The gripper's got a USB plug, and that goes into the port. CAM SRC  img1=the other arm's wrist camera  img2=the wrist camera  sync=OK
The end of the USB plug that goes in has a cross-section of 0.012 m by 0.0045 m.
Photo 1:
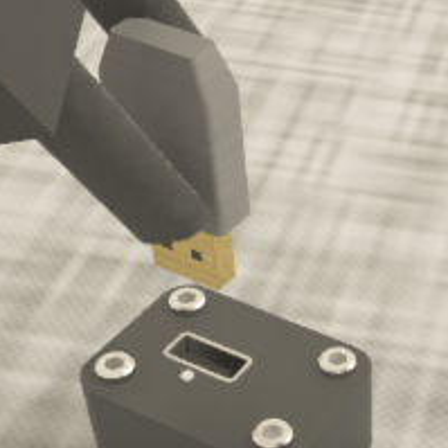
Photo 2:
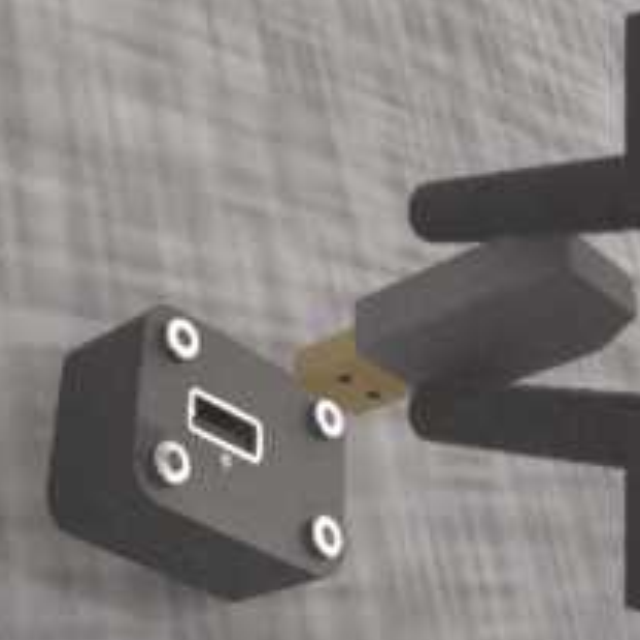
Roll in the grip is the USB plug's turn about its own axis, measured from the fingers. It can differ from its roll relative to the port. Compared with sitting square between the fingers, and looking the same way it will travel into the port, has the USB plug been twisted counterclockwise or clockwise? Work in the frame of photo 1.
clockwise
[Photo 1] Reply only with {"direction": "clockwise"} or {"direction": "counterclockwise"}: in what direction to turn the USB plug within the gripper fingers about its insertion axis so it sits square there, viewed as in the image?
{"direction": "counterclockwise"}
